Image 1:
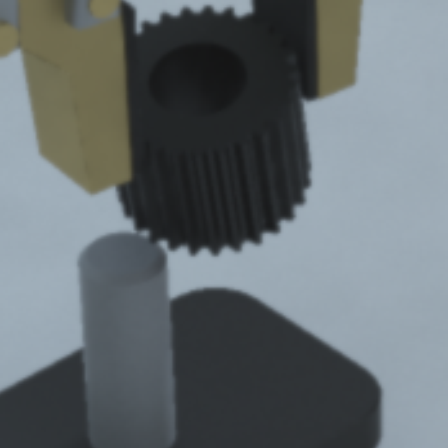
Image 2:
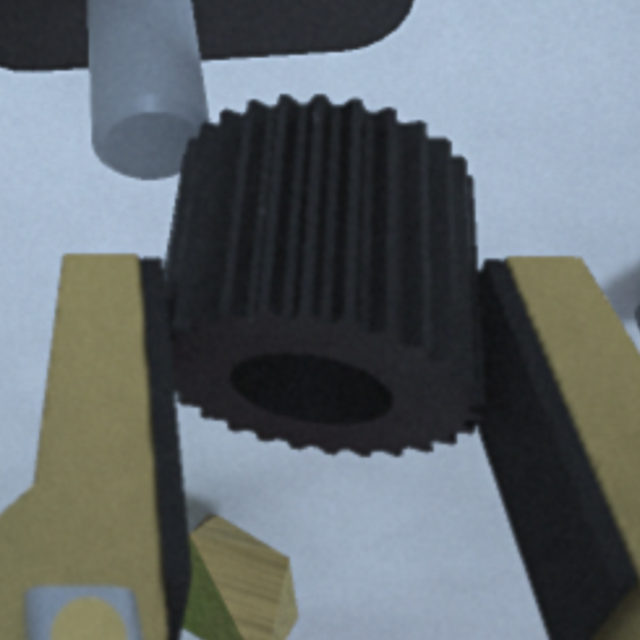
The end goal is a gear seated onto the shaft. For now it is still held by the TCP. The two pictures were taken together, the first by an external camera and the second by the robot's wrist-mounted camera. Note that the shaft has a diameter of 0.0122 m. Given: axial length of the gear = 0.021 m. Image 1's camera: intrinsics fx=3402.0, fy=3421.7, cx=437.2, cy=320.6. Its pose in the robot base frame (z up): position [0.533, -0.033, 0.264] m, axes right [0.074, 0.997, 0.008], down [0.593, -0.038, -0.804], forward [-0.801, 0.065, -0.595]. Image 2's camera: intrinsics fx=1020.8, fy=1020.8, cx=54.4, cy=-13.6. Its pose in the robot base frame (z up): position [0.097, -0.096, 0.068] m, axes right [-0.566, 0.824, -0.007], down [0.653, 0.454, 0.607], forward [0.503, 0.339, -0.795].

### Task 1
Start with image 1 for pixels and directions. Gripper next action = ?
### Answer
Tilt the gear's rear end 5.0° right and 15.2° away from the camera, pivoting on its leading end. Shift the gear 13.1 mm left and 9.3 mm toward the camera. Then slide it straight on.

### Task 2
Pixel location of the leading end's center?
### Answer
(214, 180)

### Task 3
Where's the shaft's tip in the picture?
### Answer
(122, 252)

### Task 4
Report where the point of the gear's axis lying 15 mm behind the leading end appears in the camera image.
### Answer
(202, 107)

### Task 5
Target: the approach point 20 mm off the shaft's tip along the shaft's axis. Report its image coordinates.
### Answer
(115, 129)

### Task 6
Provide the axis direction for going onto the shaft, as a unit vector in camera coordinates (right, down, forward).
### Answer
[-0.01, 0.80, 0.59]

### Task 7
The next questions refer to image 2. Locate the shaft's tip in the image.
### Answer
(152, 146)

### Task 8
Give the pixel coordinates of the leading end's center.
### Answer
(322, 181)

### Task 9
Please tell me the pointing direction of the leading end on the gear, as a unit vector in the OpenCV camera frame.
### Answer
[0.22, -0.72, 0.66]

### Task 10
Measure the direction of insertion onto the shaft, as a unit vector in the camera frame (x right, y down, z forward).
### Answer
[0.01, -0.61, 0.79]

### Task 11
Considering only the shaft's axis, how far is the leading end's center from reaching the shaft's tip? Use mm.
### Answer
4.9 mm

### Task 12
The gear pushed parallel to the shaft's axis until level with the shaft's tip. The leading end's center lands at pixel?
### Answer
(312, 144)

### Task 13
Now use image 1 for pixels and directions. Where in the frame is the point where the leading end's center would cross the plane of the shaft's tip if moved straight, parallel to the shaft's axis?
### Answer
(215, 209)

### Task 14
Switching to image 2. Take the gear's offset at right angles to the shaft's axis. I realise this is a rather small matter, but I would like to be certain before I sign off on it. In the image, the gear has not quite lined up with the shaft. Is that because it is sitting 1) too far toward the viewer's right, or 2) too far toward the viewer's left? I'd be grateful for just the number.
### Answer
1

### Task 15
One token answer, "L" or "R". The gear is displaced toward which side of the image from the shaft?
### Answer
R
